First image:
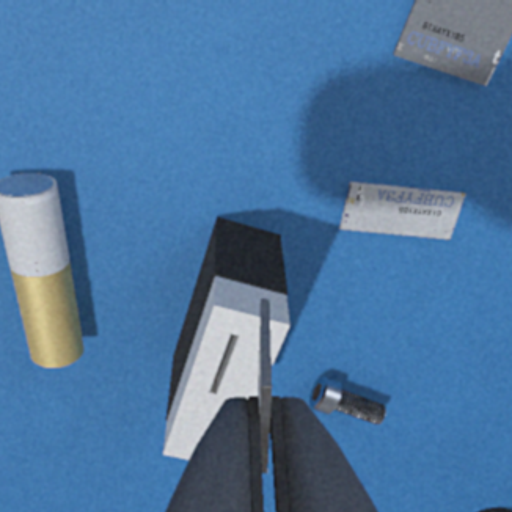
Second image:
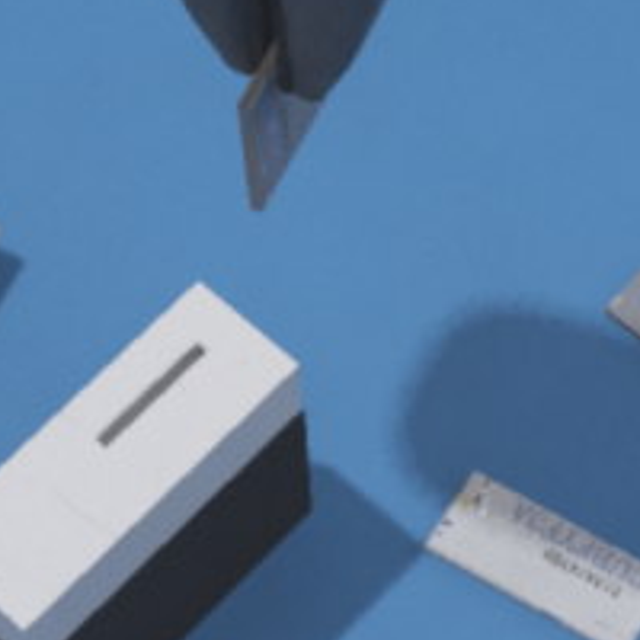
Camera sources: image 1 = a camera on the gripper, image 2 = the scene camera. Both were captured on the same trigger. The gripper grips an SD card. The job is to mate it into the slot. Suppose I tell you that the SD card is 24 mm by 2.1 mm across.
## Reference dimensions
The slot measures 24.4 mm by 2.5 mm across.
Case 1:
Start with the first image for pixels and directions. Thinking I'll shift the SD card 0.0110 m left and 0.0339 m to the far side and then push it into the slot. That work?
No. Twist the SD card 17.1° clockwise, as seen from its tail end. Then make that move, and guide it straight in.
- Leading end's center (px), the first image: (263, 341)
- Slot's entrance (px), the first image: (223, 366)
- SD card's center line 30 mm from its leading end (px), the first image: (264, 426)
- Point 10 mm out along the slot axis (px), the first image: (223, 386)
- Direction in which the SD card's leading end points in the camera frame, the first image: [0.03, -0.63, 0.78]
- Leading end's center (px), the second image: (288, 154)
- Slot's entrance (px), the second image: (151, 393)
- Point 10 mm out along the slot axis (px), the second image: (147, 366)
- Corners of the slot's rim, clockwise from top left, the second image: (95, 437), (196, 341), (207, 350), (105, 447)
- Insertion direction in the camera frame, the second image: [0.03, 0.57, 0.82]
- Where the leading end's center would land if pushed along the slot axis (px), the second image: (295, 255)
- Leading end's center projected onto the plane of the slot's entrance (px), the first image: (258, 270)
